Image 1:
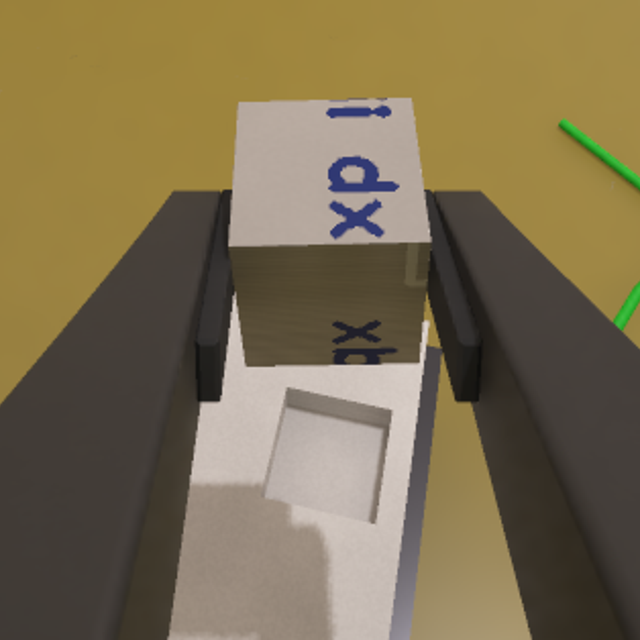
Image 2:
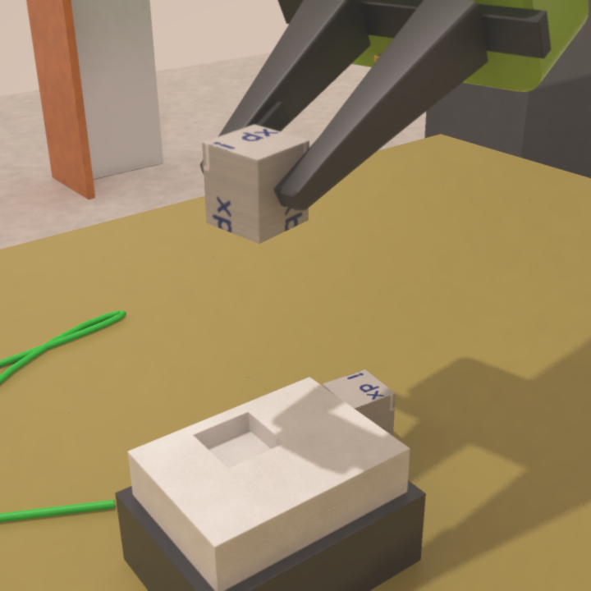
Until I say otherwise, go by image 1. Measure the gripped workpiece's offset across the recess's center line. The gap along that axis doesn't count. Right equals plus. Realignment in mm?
1 mm
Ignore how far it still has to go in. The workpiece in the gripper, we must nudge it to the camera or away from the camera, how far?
Away from the camera, 11 mm.
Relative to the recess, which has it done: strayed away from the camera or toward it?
toward
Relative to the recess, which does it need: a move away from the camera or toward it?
away
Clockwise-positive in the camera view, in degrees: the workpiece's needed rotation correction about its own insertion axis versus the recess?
13°
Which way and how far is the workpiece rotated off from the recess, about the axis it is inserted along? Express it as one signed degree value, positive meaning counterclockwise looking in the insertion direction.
+13°
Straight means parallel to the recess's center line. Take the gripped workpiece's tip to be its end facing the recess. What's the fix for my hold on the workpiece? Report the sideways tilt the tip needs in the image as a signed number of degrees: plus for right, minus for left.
-2°
